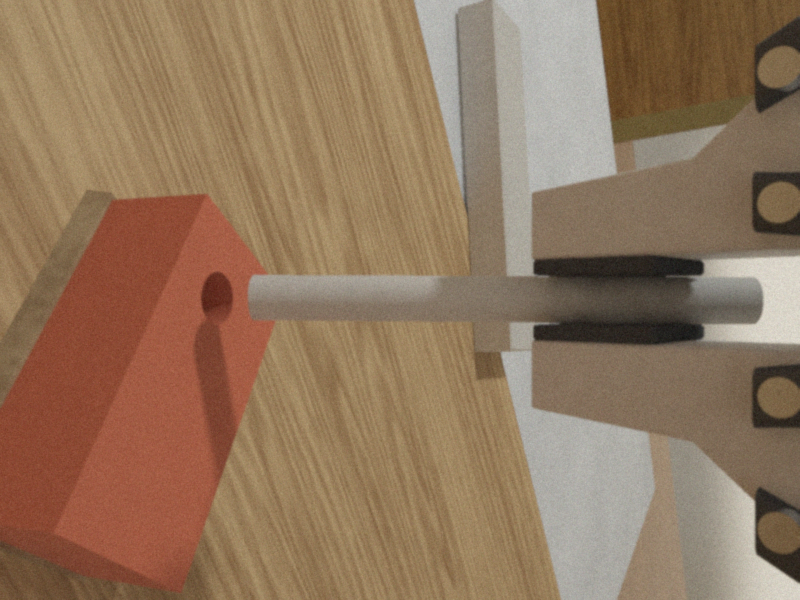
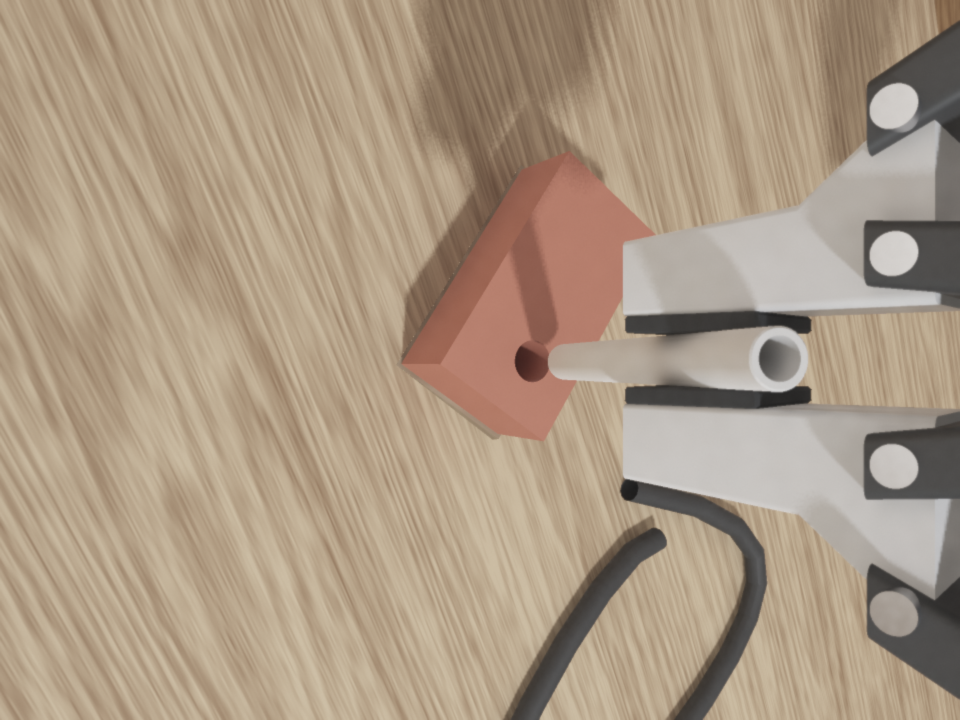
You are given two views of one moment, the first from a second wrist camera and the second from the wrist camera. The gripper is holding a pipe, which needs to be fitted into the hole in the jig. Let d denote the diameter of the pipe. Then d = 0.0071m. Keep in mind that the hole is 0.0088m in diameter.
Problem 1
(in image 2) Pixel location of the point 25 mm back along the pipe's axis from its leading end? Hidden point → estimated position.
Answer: (609, 361)
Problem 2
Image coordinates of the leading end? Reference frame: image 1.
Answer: (254, 297)
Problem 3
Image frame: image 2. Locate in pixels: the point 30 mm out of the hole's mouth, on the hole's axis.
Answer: (624, 361)
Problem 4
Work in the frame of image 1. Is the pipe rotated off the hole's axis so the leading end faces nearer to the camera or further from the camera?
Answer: nearer
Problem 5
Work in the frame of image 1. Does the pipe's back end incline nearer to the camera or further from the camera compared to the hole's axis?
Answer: further
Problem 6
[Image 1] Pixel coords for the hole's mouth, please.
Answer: (217, 298)
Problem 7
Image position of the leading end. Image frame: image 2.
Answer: (564, 361)
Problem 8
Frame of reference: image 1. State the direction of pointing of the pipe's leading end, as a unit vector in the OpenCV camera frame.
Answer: [-1.00, -0.01, 0.08]
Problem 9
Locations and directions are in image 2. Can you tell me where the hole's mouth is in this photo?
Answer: (532, 361)
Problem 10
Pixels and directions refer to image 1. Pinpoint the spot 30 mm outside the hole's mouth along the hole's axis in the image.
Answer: (386, 298)
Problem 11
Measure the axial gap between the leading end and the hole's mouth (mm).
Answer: 8.4
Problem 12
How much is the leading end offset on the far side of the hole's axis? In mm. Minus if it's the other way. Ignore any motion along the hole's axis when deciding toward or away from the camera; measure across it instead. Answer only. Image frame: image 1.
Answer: -2.3
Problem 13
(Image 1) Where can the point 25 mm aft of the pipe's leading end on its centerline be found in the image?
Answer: (413, 298)
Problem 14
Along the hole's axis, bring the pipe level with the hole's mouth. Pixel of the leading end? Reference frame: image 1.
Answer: (209, 297)
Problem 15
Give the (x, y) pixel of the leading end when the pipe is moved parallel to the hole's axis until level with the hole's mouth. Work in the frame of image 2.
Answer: (541, 361)
